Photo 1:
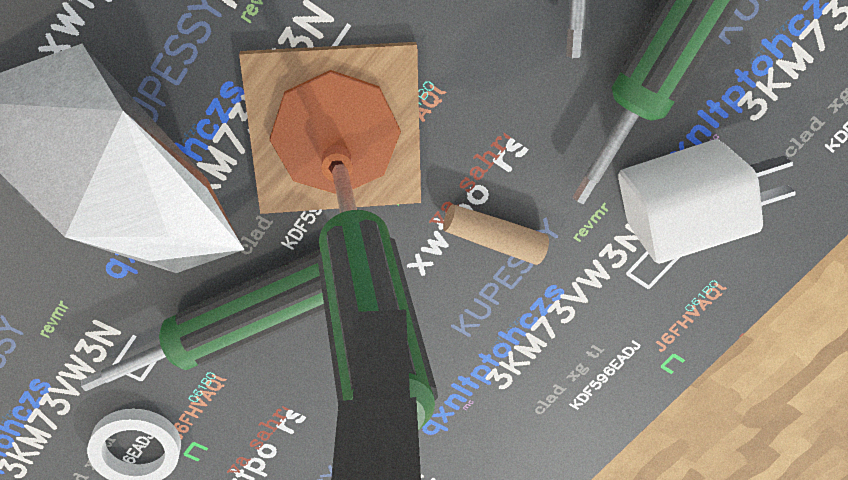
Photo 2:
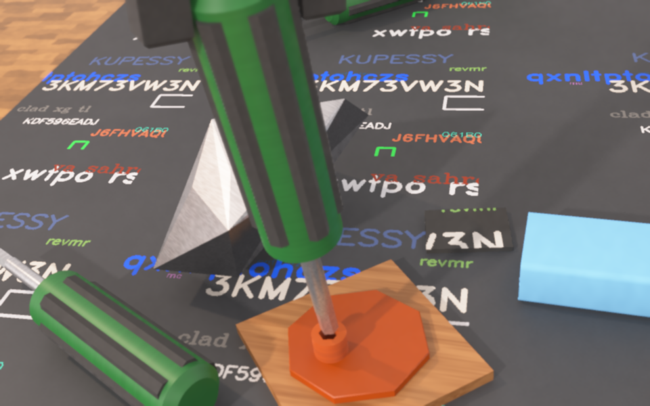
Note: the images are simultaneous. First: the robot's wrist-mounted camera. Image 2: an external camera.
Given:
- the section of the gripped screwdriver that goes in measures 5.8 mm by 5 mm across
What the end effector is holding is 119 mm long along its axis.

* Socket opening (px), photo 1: (337, 167)
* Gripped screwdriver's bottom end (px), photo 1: (339, 170)
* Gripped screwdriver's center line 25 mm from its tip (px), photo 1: (347, 208)
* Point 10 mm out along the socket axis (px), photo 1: (337, 179)
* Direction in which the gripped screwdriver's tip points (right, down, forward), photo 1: [-0.18, -0.57, 0.80]
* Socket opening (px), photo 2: (328, 332)
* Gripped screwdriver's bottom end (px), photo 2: (329, 328)
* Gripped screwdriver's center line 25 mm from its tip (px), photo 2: (314, 275)
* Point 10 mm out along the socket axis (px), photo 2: (325, 309)
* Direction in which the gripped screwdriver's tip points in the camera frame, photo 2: [0.17, 0.71, 0.68]
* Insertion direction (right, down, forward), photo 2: [0.11, 0.80, 0.59]
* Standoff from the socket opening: 2.7 mm
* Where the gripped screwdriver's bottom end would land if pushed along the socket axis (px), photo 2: (330, 334)
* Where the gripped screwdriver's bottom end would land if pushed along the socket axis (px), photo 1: (339, 167)
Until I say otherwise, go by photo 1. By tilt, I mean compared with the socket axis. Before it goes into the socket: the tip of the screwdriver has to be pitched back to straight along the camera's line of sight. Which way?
Away from the lens
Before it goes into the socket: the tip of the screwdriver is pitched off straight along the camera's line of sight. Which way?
Toward the lens
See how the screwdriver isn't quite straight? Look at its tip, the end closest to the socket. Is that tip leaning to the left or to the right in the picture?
Left
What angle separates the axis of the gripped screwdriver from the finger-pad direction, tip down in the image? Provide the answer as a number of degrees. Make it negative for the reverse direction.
-12.6
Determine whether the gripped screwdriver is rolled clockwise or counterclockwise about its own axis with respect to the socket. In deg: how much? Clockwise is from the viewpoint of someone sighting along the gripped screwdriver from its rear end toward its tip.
0.0°
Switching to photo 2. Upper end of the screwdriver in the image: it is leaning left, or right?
left
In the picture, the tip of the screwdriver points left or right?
right
